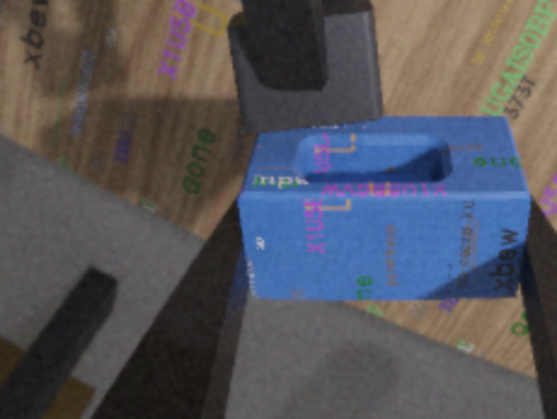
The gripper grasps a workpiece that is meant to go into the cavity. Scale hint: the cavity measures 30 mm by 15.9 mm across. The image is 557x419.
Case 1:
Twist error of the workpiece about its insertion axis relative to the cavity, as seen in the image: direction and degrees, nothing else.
counterclockwise 5°
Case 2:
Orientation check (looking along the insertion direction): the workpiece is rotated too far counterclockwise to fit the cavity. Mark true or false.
True
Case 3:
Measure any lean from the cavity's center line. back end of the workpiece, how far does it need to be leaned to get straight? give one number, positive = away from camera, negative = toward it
-8°
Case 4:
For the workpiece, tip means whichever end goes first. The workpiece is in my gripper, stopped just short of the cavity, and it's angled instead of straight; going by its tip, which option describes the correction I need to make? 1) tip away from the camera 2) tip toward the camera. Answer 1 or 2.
1
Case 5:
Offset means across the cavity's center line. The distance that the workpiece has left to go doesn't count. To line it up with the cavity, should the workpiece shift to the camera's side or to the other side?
the other side
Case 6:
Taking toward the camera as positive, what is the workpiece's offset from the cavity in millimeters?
6 mm
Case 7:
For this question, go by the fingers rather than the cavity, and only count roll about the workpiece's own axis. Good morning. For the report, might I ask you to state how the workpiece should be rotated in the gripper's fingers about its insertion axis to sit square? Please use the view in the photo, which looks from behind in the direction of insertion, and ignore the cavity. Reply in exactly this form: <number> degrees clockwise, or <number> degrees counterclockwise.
16 degrees clockwise
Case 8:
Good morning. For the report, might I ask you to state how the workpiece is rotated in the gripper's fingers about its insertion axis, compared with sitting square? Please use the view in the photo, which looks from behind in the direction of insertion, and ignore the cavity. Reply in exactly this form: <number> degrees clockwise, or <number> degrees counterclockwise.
16 degrees counterclockwise
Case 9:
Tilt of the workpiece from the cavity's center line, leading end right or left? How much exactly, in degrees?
5 degrees right
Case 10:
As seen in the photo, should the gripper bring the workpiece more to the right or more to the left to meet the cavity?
It should bring it more to the right.
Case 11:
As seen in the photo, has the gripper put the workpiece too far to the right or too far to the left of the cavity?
It has put it too far to the left.
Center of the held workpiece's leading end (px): [313, 115]
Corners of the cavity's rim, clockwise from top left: [306, 138], [440, 138], [445, 178], [299, 178]
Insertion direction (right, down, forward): [0.00, 0.88, 0.48]
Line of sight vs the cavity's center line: 57 degrees
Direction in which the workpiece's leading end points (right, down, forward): [0.09, 0.93, 0.35]
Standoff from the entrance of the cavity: 14 mm
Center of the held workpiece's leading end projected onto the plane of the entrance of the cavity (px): [317, 174]
